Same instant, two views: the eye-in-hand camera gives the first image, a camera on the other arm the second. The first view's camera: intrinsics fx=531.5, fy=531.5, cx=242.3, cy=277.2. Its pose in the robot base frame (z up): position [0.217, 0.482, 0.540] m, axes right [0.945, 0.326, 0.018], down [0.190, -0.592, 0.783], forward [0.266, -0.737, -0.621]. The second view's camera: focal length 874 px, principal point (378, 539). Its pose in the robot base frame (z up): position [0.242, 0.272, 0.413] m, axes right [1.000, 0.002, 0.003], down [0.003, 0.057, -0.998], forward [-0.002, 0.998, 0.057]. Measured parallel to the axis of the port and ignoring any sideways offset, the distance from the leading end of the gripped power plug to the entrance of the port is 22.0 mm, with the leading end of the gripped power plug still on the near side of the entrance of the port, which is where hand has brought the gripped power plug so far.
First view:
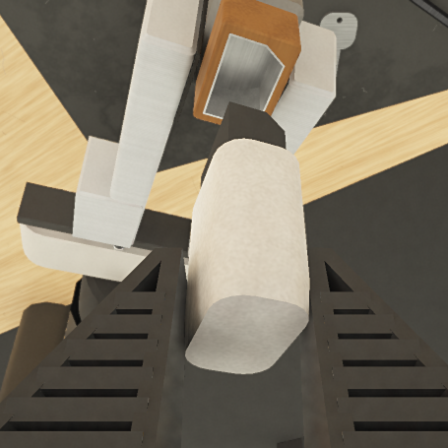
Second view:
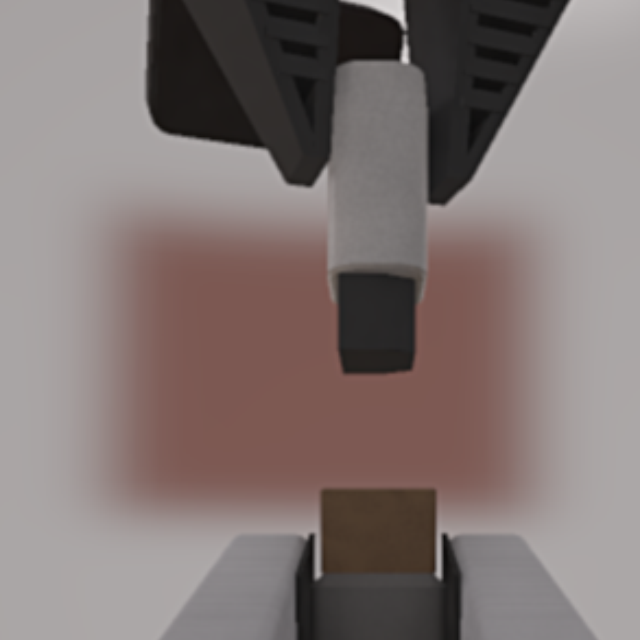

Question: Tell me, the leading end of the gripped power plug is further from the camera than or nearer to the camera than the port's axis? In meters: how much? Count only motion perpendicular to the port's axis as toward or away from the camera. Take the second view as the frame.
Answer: 0.0000 m

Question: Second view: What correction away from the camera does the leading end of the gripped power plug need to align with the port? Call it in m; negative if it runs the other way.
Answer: 0.0000
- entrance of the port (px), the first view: (244, 84)
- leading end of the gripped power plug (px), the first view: (243, 148)
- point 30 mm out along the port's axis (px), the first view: (244, 176)
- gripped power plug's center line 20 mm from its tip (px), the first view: (243, 221)
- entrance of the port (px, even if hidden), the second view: (378, 493)
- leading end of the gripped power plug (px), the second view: (377, 362)
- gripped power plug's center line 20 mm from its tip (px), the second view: (377, 244)
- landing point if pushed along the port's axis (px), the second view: (377, 493)
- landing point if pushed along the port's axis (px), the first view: (243, 84)
